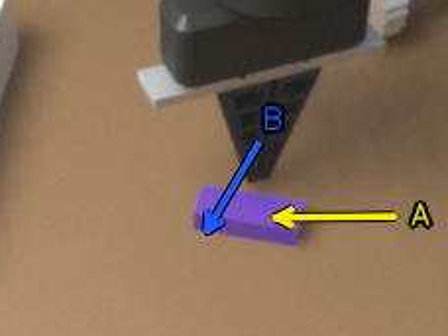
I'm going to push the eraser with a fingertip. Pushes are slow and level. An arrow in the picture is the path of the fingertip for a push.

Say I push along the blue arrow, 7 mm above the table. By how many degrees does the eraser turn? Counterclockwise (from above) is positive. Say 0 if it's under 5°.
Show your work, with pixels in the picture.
The push goes from (258, 143) to (206, 230).
In the picture, it goes mostly down.
The center of mass is at (249, 215).
The push's line passes left of the center of mass.
Pushing down, left of the center of mass, turns it counterclockwise.
Answer: 50
